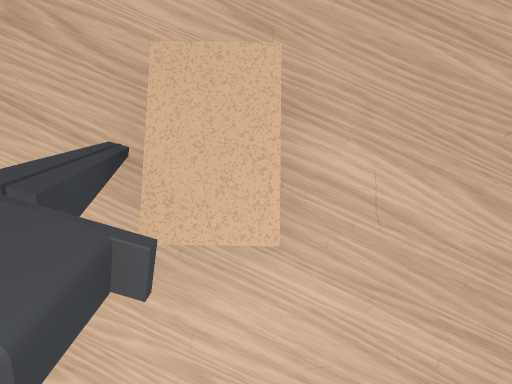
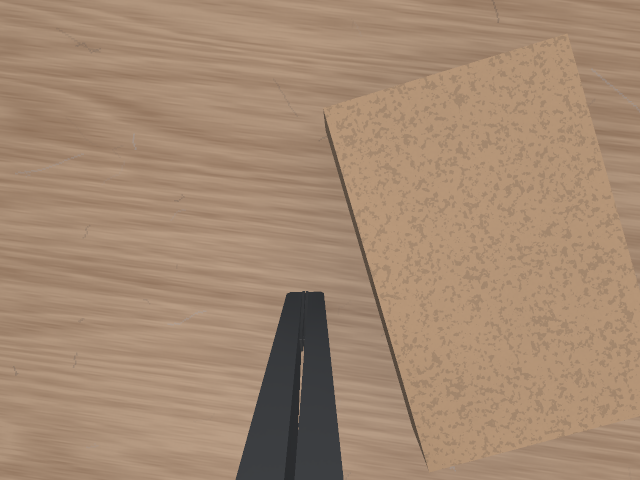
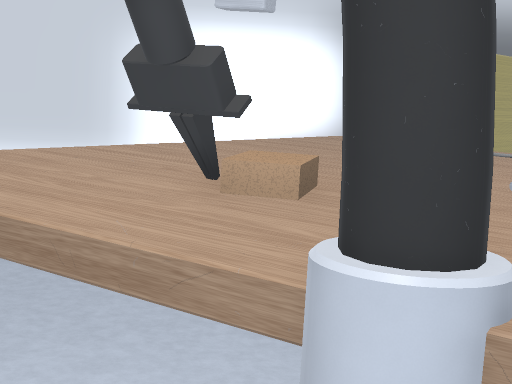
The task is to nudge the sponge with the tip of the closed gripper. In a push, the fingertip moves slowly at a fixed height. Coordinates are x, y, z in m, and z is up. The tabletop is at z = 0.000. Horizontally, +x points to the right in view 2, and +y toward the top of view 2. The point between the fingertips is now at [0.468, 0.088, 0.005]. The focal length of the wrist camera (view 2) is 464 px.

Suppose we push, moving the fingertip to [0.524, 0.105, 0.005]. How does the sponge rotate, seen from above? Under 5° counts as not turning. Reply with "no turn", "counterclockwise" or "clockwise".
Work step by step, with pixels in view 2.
The push goes from [305, 296] to [490, 244].
In view 2, it goes mostly right.
The center of mass is at [480, 253]. Projected to the push's height, it's at [471, 252].
The push's line passes through the center of mass.
Pushing right, through the center of mass, slides it with almost no turn.
Answer: no turn
